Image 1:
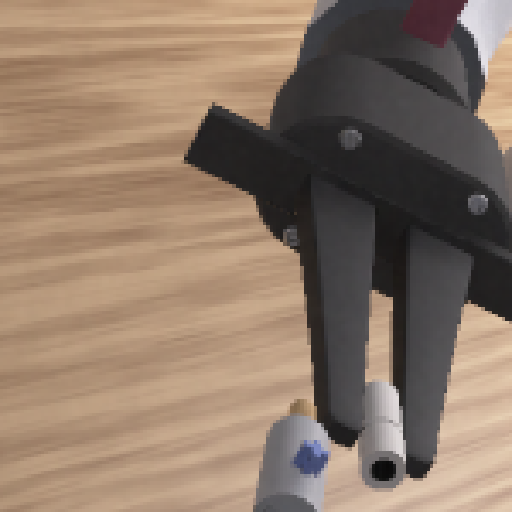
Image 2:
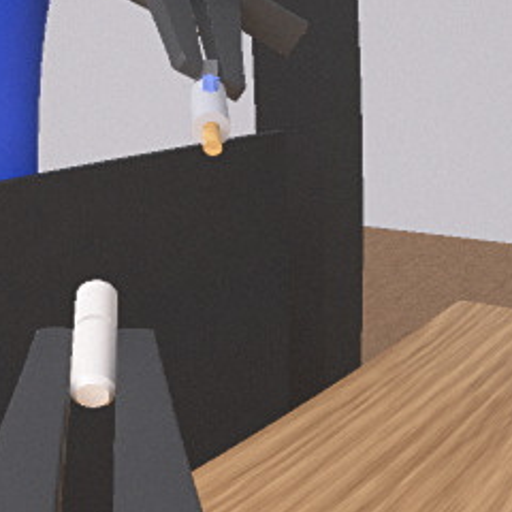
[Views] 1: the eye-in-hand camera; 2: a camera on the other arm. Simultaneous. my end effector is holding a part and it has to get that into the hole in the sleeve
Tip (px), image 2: [213, 147]
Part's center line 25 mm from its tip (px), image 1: [288, 504]
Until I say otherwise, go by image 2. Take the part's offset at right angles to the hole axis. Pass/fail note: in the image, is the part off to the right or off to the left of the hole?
Off to the right
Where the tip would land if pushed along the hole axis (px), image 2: [226, 221]
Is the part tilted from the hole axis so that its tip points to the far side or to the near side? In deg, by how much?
Near side, 2°
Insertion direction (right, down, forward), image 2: [0.00, 0.54, -0.84]
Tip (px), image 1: [302, 410]
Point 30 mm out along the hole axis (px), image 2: [101, 213]
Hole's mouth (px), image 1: [383, 470]
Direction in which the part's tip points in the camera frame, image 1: [0.07, -0.45, 0.89]
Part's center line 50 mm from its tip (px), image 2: [205, 64]
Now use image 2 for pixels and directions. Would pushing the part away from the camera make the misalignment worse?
No
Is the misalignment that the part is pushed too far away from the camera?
No
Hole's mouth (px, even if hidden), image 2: [97, 296]
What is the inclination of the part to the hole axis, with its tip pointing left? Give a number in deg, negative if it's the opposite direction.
3
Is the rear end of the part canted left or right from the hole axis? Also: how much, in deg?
Right, 3°
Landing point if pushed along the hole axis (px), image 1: [304, 326]
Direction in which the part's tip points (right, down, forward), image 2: [-0.05, 0.52, -0.85]
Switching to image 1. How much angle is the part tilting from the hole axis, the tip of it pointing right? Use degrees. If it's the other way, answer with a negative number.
3
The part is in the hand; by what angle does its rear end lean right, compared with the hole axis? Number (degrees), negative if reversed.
-3
